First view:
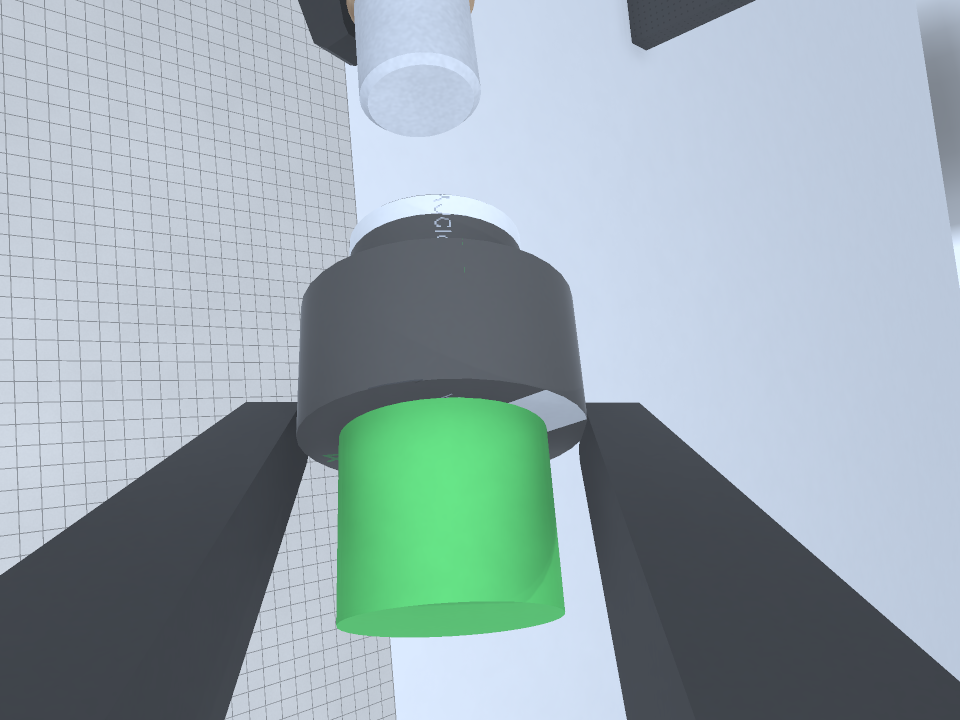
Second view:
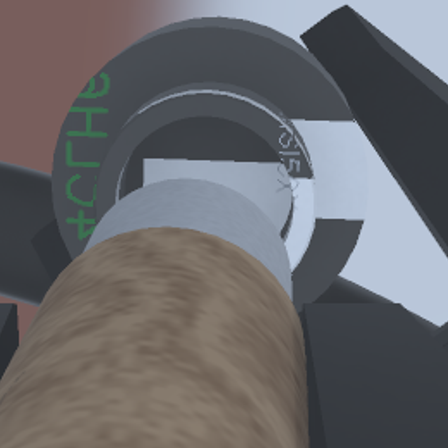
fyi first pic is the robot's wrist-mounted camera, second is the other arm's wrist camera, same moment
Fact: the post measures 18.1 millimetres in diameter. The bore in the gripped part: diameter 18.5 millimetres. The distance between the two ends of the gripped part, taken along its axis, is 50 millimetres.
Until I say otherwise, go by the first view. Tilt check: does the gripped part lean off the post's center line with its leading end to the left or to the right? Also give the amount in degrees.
right, 2.6°
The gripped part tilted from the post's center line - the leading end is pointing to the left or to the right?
right
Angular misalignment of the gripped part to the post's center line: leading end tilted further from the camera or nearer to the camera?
further
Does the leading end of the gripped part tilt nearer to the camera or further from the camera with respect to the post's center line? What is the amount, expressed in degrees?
further, 2.7°
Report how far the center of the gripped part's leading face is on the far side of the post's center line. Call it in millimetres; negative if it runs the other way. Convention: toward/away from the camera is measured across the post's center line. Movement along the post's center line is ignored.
0.0
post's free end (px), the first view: [421, 103]
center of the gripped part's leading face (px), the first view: [435, 244]
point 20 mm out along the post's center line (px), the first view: [432, 217]
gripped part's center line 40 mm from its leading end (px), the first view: [447, 534]
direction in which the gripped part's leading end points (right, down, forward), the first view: [-0.06, -0.90, 0.43]
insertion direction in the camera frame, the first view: [-0.11, -0.92, 0.39]
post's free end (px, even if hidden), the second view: [187, 276]
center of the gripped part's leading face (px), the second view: [204, 204]
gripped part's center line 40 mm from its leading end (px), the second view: [219, 146]
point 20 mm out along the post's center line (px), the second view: [201, 215]
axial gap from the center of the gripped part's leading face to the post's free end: 24.4 mm
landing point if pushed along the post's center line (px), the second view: [187, 276]
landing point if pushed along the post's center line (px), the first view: [421, 102]
